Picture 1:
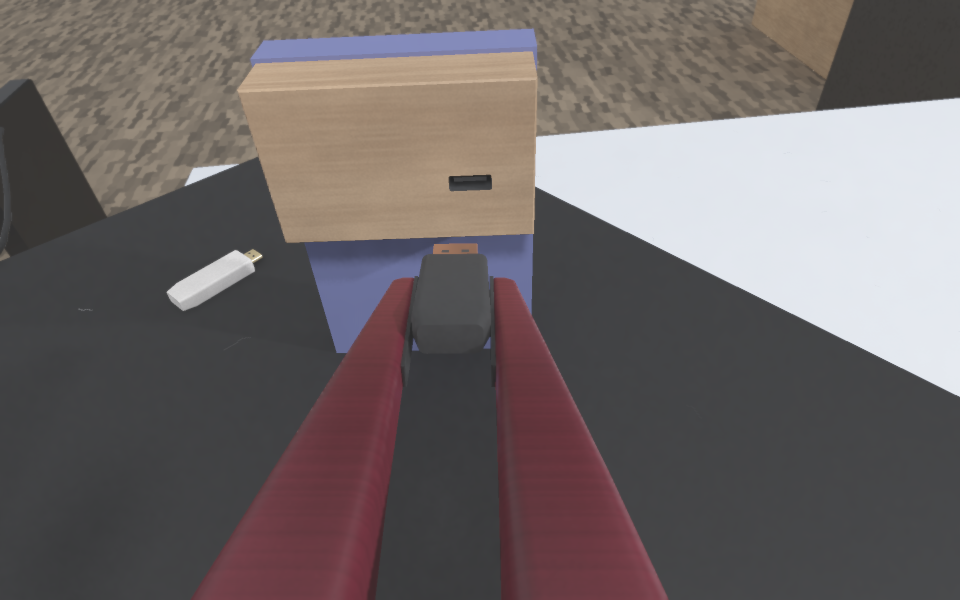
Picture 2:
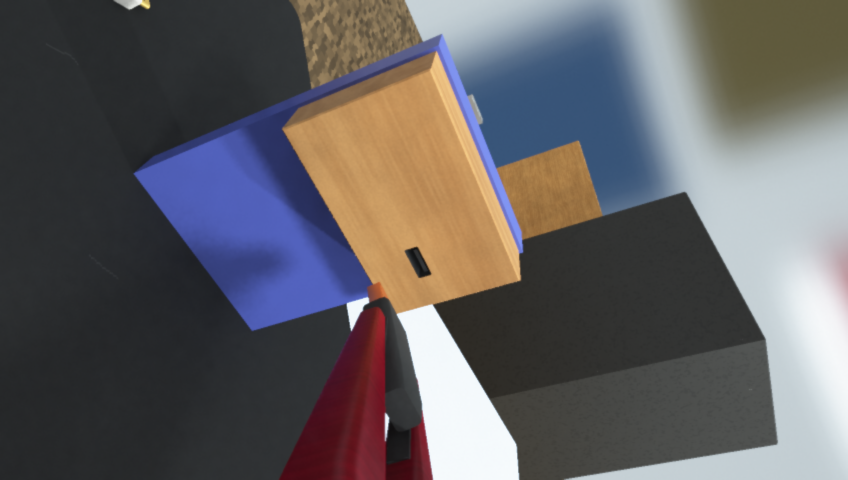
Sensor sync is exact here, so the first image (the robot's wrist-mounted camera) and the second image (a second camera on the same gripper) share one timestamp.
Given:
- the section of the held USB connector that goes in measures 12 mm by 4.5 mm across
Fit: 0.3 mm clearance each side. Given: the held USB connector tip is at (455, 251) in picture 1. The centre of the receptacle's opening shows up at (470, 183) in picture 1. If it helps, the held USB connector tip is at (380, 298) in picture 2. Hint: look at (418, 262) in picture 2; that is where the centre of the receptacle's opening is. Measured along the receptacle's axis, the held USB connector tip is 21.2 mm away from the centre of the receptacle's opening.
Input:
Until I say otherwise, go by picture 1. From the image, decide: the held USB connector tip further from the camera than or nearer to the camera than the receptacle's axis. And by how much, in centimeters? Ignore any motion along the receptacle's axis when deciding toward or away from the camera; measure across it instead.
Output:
0.9 cm further

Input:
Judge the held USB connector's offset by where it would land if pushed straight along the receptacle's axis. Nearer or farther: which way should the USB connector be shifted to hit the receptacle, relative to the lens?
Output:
Nearer

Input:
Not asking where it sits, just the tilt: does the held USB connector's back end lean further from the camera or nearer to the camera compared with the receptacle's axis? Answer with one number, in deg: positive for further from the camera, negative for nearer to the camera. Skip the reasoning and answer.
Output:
-16

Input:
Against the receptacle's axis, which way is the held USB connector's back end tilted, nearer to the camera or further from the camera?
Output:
Nearer

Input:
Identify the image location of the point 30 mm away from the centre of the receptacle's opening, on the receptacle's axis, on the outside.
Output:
(469, 245)

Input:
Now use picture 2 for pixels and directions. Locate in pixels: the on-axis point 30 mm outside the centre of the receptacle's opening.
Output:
(407, 320)

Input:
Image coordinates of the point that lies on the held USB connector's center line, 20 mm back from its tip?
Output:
(387, 337)

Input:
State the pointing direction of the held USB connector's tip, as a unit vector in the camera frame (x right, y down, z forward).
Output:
[-0.16, -0.46, 0.87]

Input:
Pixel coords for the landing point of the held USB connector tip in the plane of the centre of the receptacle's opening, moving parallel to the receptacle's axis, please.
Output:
(390, 259)

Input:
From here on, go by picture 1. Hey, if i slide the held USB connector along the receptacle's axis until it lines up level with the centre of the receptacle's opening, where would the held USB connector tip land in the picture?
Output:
(457, 208)
